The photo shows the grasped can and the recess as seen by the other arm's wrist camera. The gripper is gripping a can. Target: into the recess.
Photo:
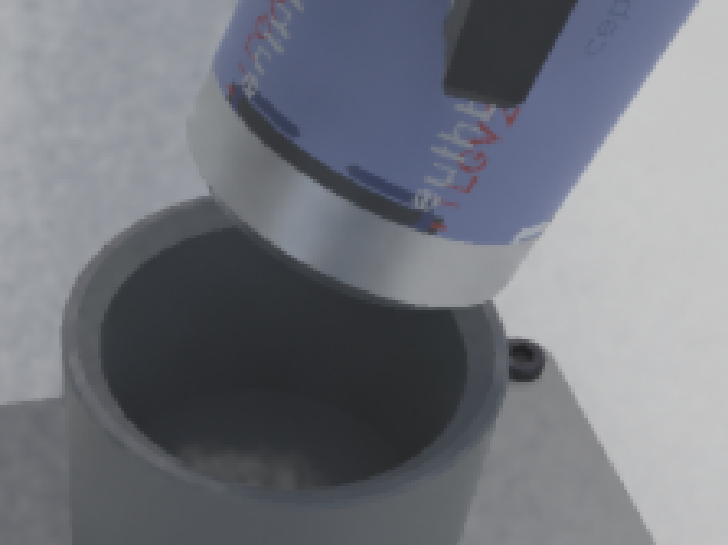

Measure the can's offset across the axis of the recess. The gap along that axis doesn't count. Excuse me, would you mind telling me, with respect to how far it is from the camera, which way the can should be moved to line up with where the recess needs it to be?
Nearer the camera
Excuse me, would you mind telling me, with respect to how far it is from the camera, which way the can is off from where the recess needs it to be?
Too far from the camera
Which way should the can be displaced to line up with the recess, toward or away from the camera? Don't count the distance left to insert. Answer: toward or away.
toward
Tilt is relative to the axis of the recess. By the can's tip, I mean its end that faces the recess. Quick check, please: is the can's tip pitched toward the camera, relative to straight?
Yes
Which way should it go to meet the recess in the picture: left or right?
Left
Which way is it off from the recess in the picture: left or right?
Right
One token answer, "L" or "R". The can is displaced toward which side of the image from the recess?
R
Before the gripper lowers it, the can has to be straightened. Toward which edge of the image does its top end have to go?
Left
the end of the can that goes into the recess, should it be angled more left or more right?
right
